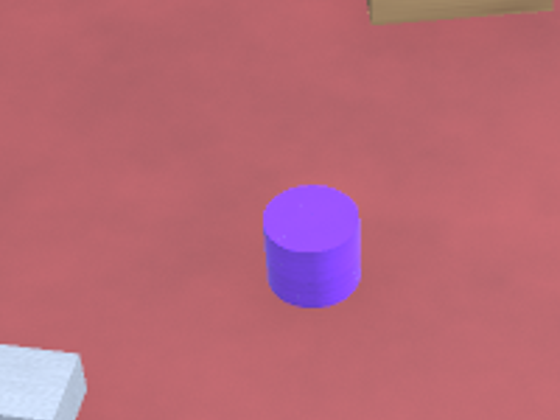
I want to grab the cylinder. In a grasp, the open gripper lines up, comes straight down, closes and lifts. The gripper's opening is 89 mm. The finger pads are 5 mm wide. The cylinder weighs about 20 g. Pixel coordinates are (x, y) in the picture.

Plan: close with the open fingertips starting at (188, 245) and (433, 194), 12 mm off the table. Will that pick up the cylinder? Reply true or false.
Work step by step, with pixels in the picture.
Way in: clear.
The fingers overlap it by 16 mm from their tips.
They meet a corner or a slope.
That's too steep for friction to hold.
Answer: false
